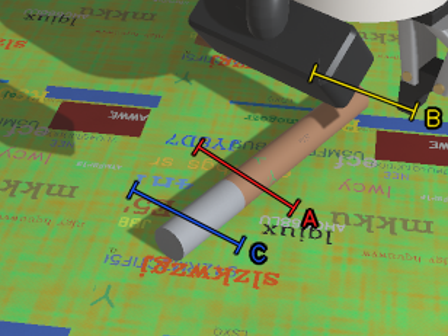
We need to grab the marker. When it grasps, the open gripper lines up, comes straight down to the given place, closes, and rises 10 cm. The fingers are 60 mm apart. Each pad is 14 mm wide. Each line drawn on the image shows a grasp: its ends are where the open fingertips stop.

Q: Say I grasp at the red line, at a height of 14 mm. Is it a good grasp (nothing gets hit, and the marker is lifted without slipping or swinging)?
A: No
